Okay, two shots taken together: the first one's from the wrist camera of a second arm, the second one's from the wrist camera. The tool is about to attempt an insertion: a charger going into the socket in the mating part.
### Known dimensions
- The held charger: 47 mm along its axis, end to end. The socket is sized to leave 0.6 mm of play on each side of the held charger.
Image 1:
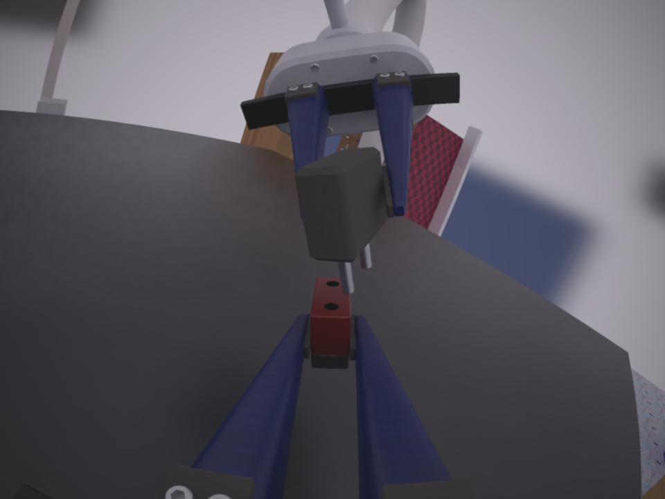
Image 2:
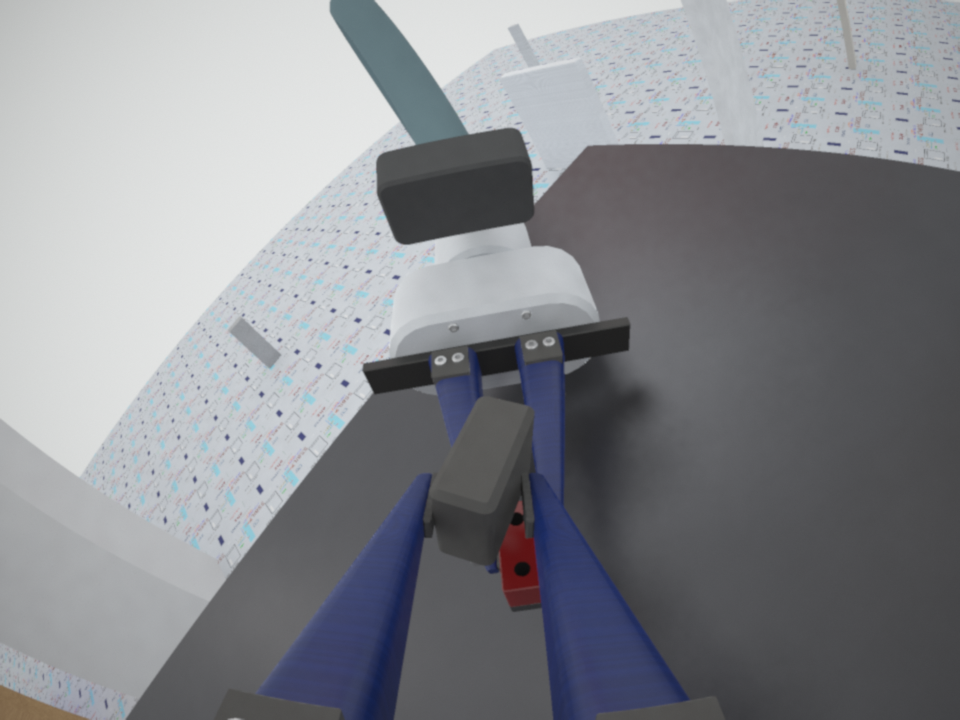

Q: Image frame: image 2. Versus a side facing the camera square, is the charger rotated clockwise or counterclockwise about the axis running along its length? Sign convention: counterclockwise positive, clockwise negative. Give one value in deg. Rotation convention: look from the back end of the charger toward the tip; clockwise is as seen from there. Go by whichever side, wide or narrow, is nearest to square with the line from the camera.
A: -20

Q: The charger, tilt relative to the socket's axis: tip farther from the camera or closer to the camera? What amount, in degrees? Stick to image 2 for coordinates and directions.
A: 2° closer

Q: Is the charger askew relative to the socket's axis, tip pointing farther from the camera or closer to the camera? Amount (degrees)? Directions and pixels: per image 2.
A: 2° closer

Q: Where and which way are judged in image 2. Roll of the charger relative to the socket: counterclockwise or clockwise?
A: Clockwise

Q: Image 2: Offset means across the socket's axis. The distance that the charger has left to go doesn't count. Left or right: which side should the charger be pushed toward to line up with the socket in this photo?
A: right

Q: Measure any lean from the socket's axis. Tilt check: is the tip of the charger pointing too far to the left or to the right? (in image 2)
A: left

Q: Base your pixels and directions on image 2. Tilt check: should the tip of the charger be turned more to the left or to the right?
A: right

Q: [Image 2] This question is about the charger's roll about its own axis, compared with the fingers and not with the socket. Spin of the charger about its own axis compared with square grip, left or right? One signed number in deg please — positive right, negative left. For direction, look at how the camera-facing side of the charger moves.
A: -19
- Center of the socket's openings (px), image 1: (332, 294)
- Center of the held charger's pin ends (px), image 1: (357, 278)
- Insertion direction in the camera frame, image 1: [-0.02, 0.94, 0.35]
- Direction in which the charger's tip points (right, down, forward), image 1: [0.15, 0.90, 0.40]
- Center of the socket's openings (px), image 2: (519, 543)
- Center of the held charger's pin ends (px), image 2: (486, 536)
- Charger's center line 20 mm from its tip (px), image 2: (486, 503)
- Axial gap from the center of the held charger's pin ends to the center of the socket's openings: 7.3 mm
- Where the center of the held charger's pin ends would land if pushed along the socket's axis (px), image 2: (490, 545)
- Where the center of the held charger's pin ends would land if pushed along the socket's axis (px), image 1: (357, 295)

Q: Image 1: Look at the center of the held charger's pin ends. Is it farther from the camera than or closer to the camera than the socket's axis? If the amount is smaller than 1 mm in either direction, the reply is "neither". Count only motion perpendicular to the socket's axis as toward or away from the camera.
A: neither
